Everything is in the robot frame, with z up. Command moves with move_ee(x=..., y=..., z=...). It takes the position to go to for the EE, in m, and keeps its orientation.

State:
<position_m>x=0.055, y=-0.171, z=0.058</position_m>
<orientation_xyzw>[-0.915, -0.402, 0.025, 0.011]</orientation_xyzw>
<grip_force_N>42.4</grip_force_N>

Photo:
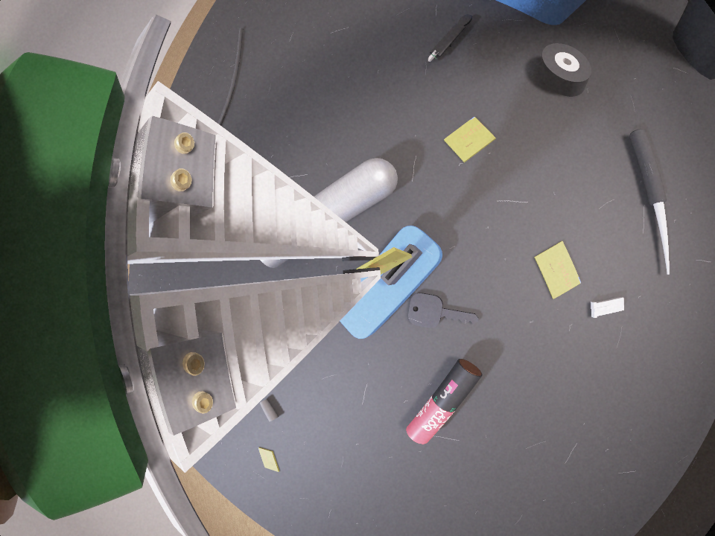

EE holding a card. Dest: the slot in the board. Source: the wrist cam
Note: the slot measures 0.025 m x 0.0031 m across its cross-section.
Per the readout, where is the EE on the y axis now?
-0.171
